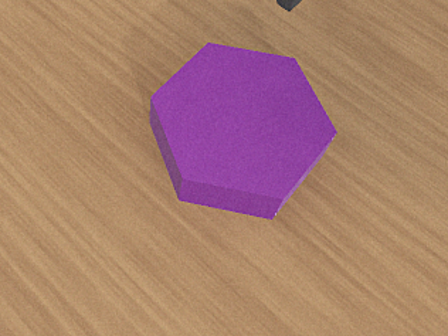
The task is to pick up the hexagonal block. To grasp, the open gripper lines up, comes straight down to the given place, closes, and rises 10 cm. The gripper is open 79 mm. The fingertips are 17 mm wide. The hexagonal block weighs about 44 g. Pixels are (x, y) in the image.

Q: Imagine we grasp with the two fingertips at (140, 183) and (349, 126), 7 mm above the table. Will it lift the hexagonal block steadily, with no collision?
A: Yes.
